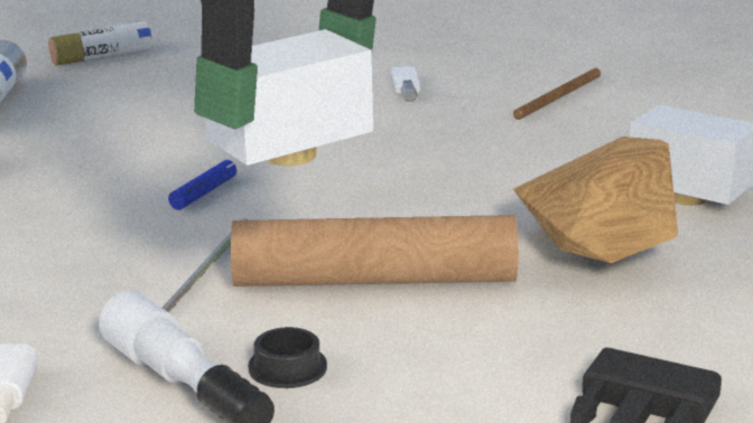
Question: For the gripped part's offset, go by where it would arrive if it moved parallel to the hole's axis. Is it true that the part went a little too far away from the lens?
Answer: No
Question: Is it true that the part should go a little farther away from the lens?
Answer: Yes
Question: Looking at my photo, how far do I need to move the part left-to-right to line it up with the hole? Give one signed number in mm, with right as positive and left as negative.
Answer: -3 mm
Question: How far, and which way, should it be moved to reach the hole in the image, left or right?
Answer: 3 mm left
